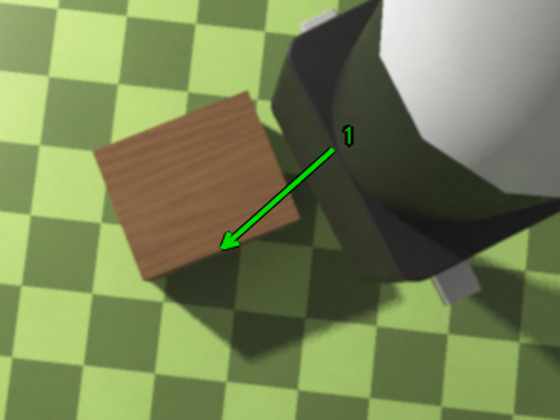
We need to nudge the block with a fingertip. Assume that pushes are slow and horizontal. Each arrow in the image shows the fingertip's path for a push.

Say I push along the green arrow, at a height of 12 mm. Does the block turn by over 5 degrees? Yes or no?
Yes
